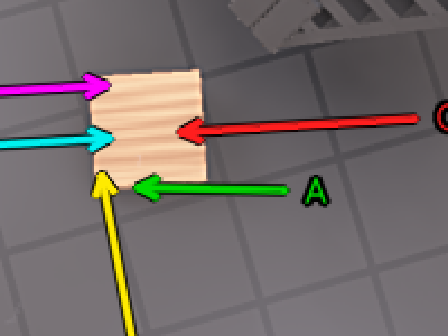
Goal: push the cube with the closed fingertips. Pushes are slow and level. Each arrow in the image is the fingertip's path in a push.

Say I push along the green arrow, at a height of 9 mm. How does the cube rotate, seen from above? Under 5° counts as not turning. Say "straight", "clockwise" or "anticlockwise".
clockwise
